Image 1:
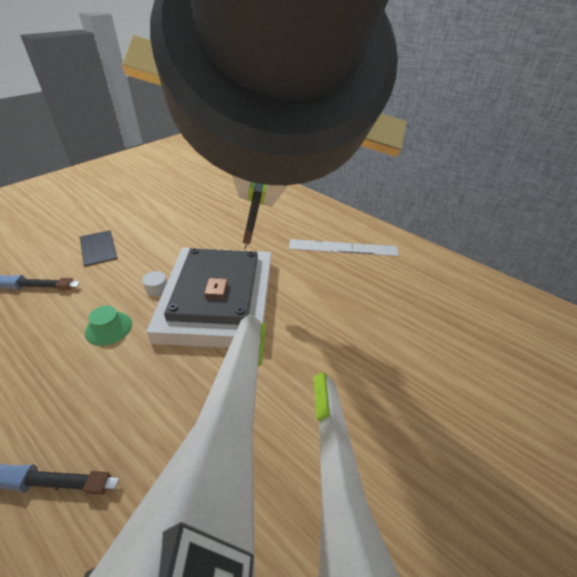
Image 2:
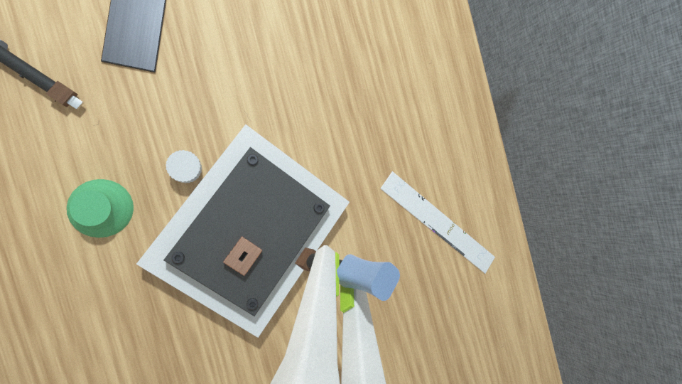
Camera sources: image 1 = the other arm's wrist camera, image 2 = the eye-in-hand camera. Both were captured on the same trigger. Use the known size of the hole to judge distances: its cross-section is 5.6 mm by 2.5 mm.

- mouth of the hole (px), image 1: [215, 285]
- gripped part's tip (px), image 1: [245, 247]
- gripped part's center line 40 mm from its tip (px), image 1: [256, 197]
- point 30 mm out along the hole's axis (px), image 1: [211, 254]
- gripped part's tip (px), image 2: [299, 257]
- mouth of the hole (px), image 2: [243, 256]
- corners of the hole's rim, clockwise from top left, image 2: [244, 251], [247, 253], [241, 261], [238, 259]
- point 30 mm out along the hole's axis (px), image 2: [244, 264]
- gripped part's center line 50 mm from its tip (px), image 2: [353, 272]
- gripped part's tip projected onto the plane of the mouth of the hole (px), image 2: [292, 251]
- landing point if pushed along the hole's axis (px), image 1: [246, 272]
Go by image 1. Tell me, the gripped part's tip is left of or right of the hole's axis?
right
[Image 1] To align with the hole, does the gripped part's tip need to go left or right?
left
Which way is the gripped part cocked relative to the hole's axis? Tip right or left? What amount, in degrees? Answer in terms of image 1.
left, 14.3 degrees
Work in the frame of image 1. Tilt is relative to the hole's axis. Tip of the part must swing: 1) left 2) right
2
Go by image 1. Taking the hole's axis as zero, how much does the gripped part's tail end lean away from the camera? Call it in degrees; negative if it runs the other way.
5.7
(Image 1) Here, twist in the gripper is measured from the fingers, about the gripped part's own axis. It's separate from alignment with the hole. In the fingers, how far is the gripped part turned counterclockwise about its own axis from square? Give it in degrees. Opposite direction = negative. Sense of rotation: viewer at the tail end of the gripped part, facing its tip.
0.0
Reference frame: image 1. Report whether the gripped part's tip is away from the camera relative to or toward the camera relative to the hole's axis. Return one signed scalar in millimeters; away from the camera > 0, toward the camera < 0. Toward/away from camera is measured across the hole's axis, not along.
12
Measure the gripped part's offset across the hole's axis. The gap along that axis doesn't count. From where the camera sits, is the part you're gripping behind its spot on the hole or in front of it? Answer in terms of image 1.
Behind
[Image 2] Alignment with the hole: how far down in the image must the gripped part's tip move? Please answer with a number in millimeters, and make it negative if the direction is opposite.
2
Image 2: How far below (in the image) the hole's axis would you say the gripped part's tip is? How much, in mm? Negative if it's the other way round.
-2
